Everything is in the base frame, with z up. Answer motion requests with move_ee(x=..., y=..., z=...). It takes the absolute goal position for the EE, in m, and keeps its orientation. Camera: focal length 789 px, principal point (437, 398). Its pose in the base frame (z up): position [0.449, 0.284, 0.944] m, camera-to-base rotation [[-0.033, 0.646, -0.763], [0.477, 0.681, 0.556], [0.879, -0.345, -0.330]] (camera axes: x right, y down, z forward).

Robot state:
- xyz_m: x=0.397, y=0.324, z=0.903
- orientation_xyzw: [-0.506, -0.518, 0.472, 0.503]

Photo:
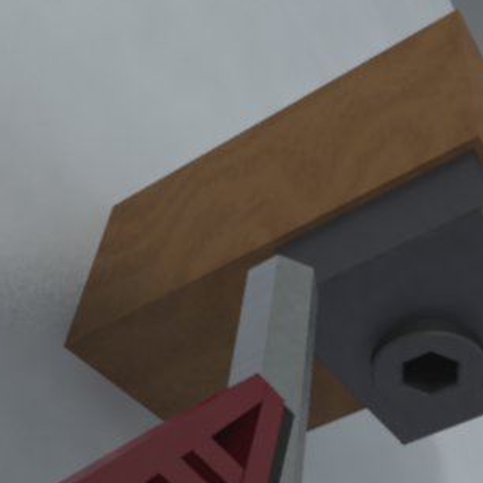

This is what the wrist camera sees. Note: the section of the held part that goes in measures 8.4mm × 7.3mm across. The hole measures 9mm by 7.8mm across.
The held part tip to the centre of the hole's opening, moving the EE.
move_ee(x=0.387, y=0.350, z=0.907)
